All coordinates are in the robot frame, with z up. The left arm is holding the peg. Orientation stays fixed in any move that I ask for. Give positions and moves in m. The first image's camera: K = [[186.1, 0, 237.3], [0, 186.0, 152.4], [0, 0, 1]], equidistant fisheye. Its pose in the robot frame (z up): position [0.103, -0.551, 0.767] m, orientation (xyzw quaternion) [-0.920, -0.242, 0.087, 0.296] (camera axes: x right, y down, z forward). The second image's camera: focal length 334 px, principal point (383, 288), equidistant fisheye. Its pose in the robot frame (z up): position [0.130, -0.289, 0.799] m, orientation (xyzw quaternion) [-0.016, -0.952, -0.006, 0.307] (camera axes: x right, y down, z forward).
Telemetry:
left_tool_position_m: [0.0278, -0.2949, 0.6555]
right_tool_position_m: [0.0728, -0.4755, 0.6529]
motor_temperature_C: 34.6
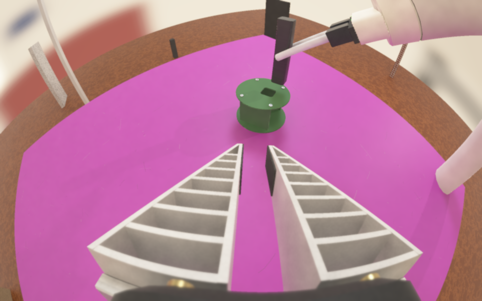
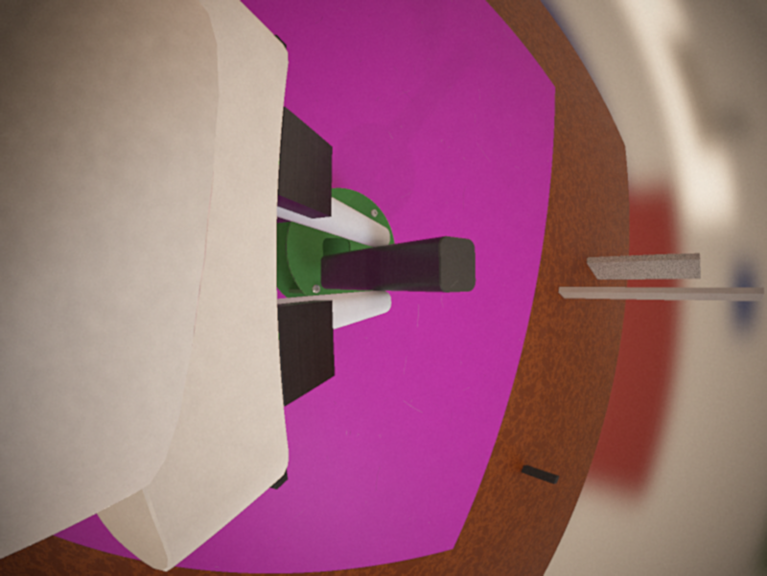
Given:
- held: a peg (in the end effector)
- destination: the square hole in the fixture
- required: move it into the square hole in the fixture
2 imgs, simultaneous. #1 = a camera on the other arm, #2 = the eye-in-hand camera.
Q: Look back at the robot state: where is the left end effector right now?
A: [0.0278, -0.2949, 0.6555]
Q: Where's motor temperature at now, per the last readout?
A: 34.6 C
